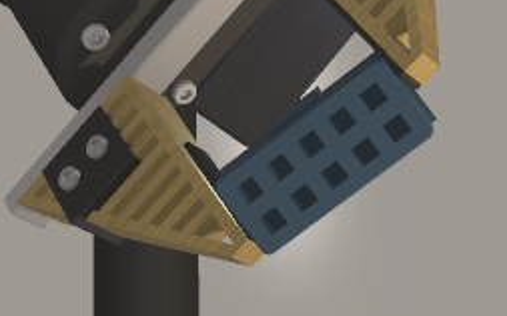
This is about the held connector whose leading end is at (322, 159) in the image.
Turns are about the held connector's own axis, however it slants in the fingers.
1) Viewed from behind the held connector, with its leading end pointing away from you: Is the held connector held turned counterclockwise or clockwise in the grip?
Counterclockwise
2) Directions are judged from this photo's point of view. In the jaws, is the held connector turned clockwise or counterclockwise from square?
Clockwise
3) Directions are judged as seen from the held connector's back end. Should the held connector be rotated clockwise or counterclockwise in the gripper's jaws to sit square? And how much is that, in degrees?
Clockwise, 10 degrees
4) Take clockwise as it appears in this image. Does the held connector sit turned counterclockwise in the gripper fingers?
No
